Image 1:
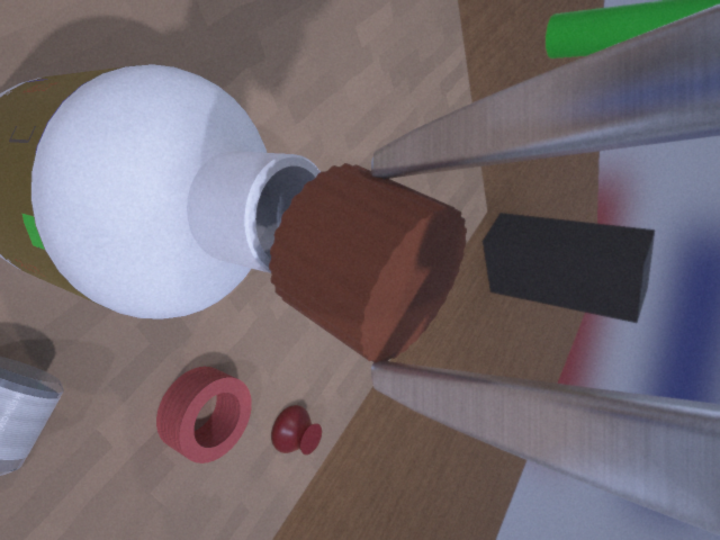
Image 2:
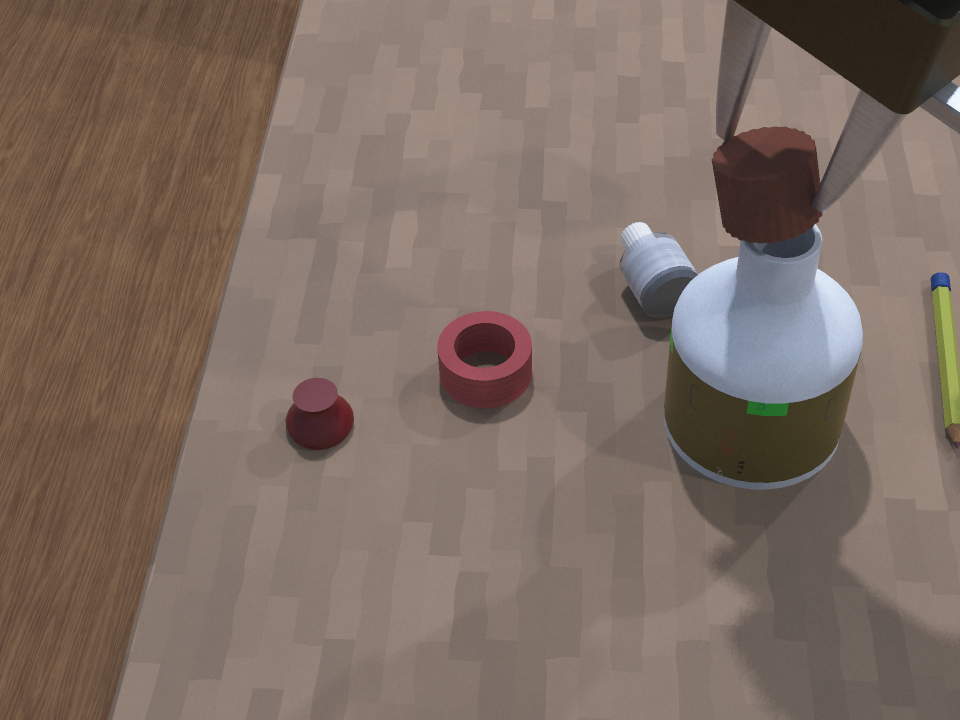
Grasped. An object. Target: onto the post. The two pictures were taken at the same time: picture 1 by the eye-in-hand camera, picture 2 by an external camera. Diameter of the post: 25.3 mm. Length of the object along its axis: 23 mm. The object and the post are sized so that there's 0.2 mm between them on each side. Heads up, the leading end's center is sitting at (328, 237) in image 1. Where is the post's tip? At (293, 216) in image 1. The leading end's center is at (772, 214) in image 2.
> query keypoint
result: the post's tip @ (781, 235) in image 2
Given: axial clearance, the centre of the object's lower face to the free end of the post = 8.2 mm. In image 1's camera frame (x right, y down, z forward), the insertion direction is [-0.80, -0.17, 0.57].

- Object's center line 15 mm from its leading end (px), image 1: (385, 270)
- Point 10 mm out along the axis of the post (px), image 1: (330, 222)
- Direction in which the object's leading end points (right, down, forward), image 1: [-0.75, -0.44, 0.50]
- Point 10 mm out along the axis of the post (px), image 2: (785, 211)
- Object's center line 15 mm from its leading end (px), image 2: (766, 174)
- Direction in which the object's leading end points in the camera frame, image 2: [0.24, 0.77, 0.59]
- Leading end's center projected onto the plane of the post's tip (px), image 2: (769, 234)
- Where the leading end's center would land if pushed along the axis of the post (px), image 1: (299, 232)
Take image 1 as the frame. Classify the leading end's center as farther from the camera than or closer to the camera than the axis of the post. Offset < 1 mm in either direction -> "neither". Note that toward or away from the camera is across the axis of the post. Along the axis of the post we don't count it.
Farther
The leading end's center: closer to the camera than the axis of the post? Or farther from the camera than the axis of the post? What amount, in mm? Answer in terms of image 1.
2.5 mm farther
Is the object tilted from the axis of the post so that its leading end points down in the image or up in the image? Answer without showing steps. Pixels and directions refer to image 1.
Up
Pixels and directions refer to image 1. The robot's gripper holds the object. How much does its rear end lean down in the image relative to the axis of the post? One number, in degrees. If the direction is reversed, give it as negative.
16
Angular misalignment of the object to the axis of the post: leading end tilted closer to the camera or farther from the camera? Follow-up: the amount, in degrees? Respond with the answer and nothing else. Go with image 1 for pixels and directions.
2 deg closer
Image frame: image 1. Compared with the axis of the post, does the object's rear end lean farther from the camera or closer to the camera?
Farther
